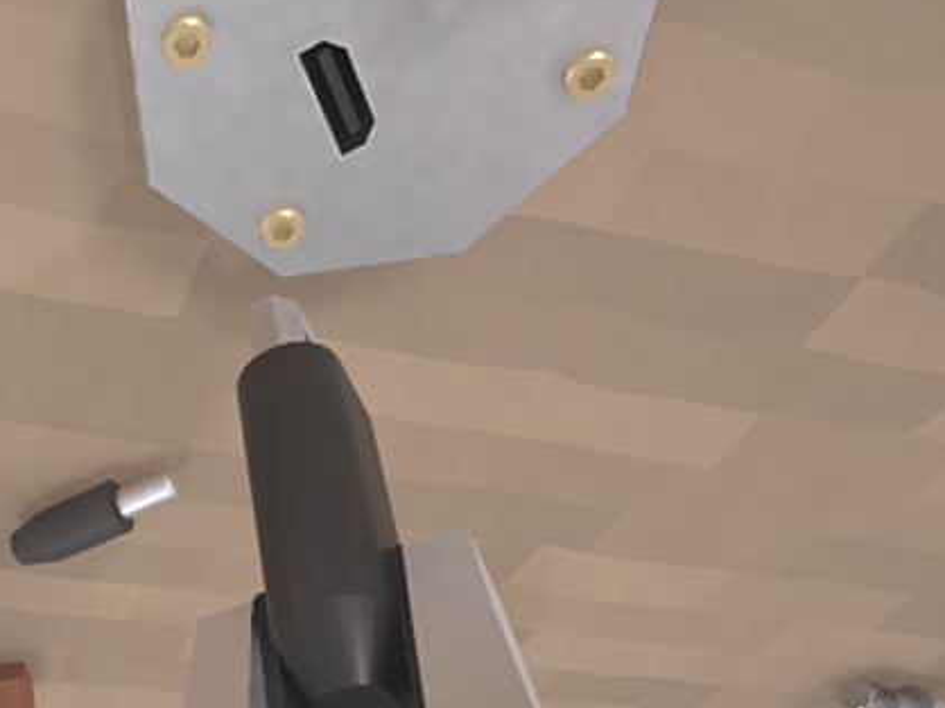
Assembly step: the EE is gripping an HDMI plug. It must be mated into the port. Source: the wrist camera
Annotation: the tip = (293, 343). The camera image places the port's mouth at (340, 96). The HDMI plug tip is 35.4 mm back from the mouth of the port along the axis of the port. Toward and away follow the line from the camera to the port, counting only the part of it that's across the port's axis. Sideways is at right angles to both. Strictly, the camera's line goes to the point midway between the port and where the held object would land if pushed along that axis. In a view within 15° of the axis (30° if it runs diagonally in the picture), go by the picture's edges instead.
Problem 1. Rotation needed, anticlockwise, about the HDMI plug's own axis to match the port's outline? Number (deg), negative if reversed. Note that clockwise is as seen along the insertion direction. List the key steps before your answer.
Across its tip, its midline runs from (273, 352) to (314, 333)
Matched to the port, that would run from (273, 352) to (314, 333)
So it's rolled about 0°
=> 0
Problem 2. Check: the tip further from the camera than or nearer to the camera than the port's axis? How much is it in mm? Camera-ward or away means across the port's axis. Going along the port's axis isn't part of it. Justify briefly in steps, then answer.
Tip at (293, 343), port at (340, 96)
Gap along the axis ≈ 35.4 mm
Pushed straight in, it lands at (255, 139)
Its miss has a component of 11.2 px further from the camera
Scale that way ≈ 7.8 px/mm
Offset = 11.2 / 7.8 = 1.4 mm
=> Further, 1.4 mm
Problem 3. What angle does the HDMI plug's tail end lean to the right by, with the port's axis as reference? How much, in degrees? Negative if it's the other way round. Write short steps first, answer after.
Tip at (293, 343)
30 mm back along its center line: (337, 578)
If it were straight, that would be at (338, 579)
The difference has a component of 0.0 px to the left
At about 11.8 px/mm, that's 0.0 / 11.8 = 0.0 mm
Its tail end leans asin(0.0 / 30) = 0° that way
=> 0
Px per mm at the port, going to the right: 9.2
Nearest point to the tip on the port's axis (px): (395, 300)
